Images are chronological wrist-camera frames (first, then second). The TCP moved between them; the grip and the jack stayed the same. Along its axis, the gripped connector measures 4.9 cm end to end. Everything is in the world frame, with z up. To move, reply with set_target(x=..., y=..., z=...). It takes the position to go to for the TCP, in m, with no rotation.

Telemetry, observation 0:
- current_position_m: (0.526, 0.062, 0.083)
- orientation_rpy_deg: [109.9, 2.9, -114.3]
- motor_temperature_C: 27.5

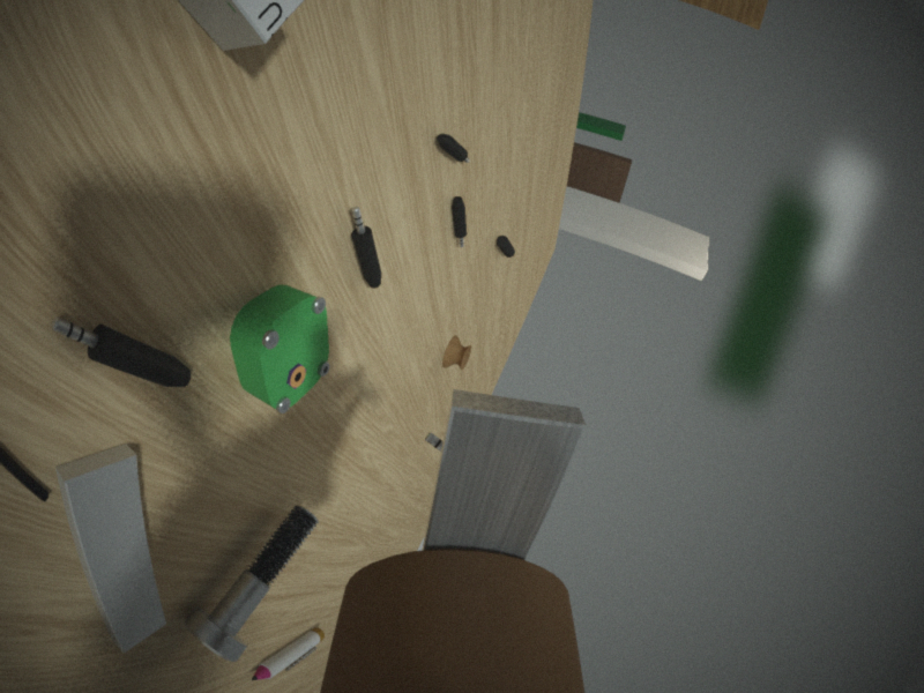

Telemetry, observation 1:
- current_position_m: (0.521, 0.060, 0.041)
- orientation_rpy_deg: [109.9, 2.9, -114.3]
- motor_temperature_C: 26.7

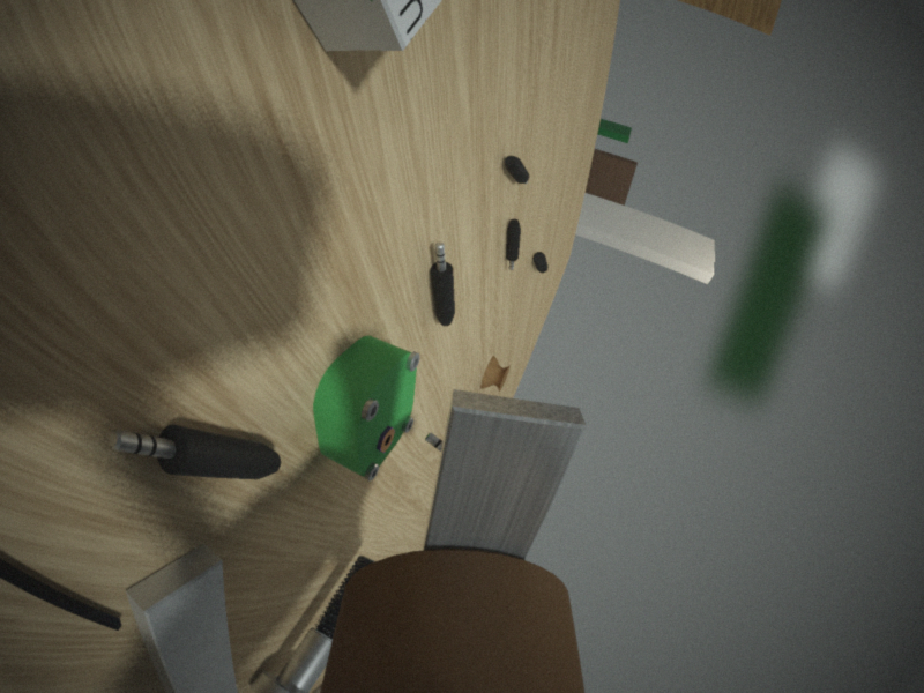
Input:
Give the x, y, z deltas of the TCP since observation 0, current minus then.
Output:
(-0.005, -0.002, -0.042)
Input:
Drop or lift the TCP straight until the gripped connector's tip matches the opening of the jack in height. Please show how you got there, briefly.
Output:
Now at (0.521, 0.060, 0.041)
Move by (0.000, 0.000, -0.010)
x: 0.521 + 0.000 = 0.521
y: 0.060 + 0.000 = 0.060
z: 0.041 - 0.010 = 0.031
Answer: set_target(x=0.521, y=0.060, z=0.031)
